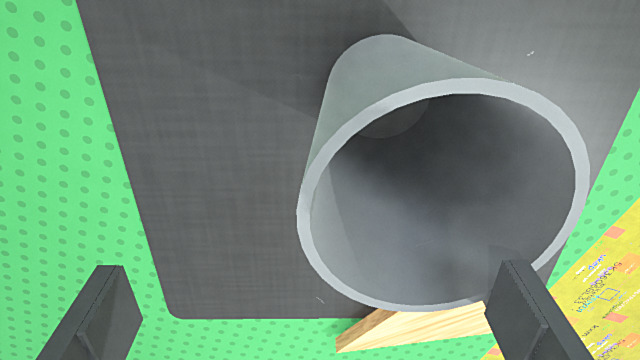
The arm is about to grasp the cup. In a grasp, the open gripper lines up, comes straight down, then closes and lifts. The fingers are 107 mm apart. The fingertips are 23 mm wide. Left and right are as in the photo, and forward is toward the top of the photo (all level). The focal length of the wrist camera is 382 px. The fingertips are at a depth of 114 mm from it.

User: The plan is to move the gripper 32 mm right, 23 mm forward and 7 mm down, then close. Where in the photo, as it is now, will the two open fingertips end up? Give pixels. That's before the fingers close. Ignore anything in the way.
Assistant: [236, 215] and [611, 211]

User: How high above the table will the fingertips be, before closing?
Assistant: 97 mm

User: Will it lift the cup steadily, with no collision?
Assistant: Yes.
